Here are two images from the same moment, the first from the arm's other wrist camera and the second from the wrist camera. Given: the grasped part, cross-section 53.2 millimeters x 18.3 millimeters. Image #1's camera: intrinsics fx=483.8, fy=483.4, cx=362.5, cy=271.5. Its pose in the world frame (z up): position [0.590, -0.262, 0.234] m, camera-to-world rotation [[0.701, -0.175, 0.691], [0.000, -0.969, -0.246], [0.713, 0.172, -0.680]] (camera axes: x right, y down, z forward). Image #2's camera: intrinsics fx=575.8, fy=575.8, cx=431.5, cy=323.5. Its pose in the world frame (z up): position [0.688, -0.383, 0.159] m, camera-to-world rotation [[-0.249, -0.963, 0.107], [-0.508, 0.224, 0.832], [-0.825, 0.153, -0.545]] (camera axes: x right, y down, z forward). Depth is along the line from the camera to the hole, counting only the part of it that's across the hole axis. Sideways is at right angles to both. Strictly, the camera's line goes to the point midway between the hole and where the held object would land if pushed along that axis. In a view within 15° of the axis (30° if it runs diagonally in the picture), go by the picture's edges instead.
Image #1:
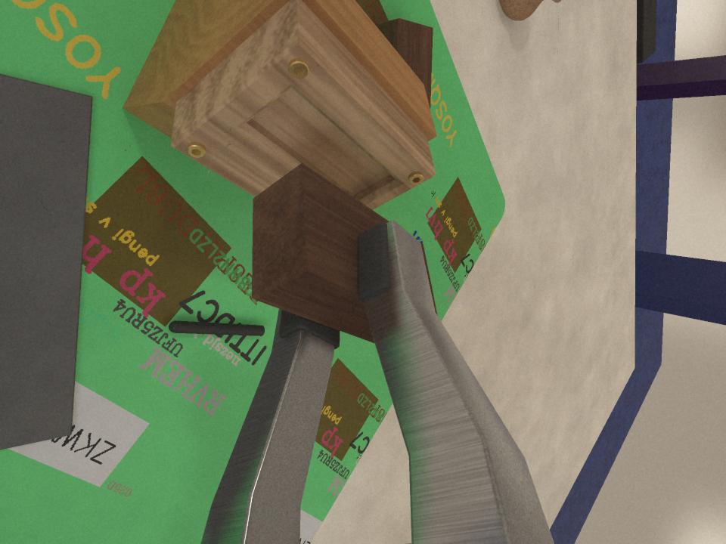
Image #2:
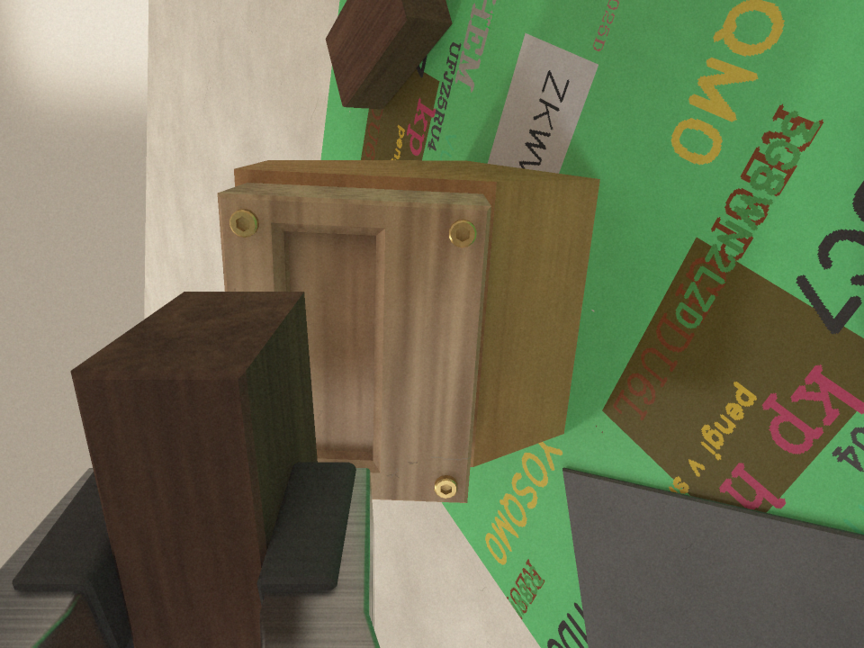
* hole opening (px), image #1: (328, 157)
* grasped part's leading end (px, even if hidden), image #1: (346, 221)
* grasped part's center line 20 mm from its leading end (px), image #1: (352, 281)
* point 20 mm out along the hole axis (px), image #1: (332, 205)
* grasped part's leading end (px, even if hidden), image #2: (262, 441)
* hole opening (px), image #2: (330, 357)
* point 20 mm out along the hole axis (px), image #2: (312, 399)
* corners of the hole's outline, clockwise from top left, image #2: (281, 233), (375, 237), (372, 465), (290, 462)
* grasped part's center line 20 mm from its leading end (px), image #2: (222, 519)
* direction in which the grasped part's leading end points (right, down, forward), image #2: [0.00, -0.34, 0.94]
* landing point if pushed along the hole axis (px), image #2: (301, 367)
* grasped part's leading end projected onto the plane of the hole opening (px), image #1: (337, 144)
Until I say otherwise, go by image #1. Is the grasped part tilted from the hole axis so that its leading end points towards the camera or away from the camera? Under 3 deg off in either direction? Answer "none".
none
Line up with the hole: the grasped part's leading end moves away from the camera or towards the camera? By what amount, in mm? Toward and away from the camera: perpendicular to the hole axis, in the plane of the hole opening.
5.7 mm away
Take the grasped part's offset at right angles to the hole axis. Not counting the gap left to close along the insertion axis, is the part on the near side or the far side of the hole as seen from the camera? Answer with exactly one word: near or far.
near
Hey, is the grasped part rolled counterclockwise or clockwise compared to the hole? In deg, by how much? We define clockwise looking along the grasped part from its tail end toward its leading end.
3 deg counterclockwise
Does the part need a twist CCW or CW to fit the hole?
It needs a 3° twist CW.
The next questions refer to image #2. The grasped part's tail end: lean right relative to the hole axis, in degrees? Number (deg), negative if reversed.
0
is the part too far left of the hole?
yes
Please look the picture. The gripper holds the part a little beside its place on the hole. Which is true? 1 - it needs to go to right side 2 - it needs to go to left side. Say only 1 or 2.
1
